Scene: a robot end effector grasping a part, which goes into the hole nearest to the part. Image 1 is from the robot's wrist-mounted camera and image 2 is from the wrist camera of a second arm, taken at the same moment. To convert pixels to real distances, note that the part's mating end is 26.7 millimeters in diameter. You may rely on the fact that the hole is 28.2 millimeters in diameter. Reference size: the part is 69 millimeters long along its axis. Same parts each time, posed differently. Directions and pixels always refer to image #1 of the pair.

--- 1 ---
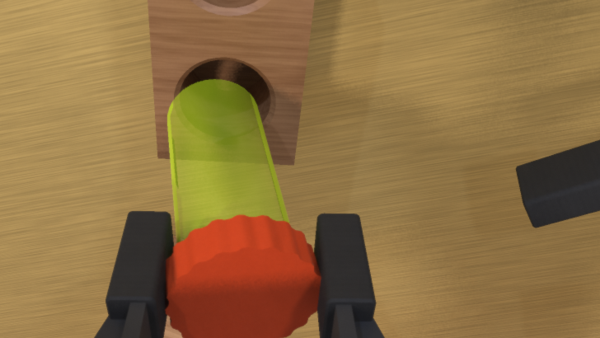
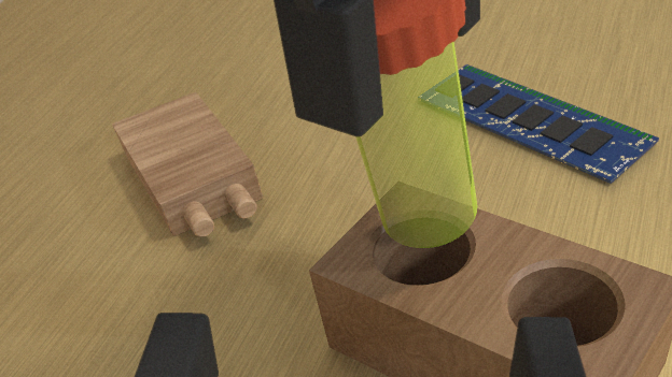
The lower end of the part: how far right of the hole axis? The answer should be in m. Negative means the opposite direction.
-0.0031
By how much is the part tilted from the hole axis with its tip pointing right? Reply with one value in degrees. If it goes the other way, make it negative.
-9
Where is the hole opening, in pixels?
(224,103)

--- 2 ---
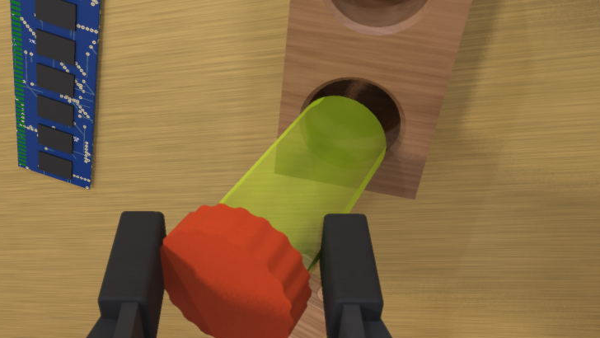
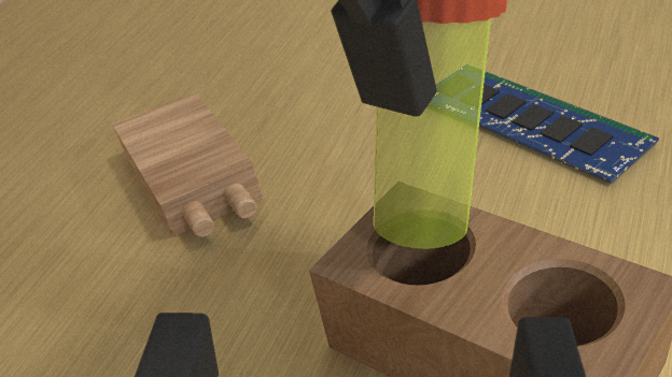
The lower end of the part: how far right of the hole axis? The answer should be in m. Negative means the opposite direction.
-0.0018
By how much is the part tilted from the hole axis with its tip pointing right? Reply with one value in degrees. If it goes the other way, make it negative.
+15
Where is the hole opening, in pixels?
(351,125)

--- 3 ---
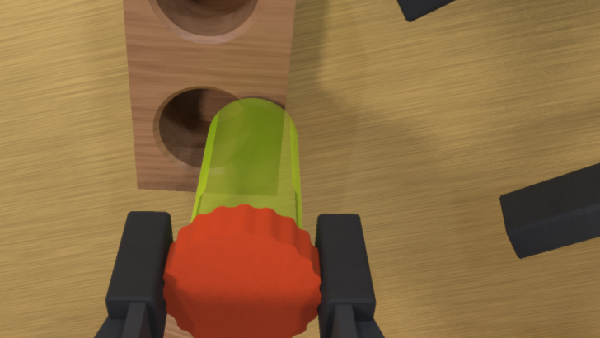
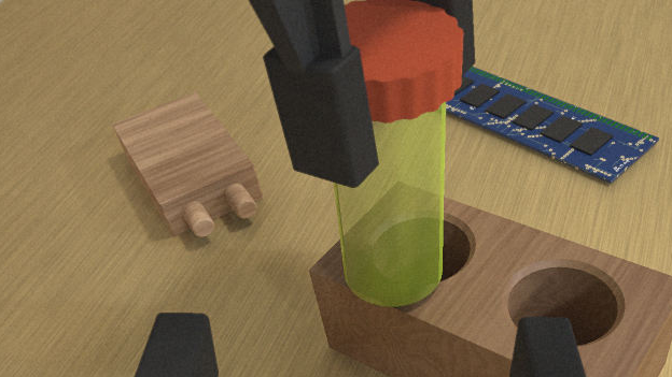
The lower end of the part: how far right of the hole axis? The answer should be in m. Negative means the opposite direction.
+0.0145
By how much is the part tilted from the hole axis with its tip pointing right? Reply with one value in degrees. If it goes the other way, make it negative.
+1
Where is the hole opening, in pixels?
(204,132)

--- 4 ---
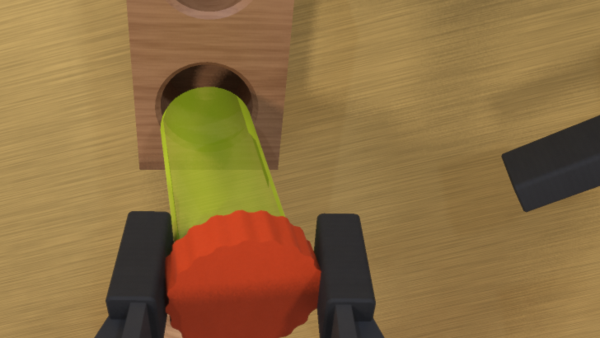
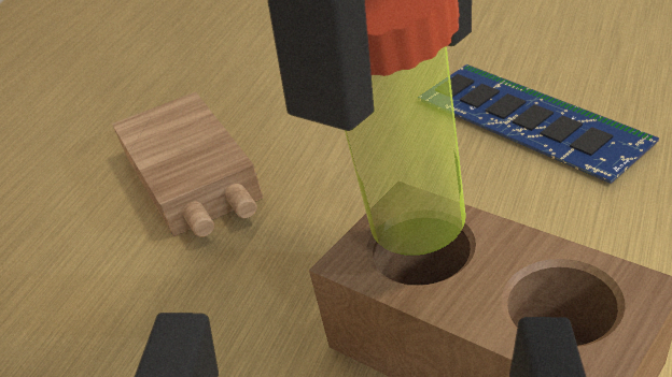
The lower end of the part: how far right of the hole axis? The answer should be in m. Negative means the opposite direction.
-0.0004
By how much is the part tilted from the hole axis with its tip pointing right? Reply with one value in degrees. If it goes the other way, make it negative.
-6
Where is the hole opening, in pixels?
(207,109)
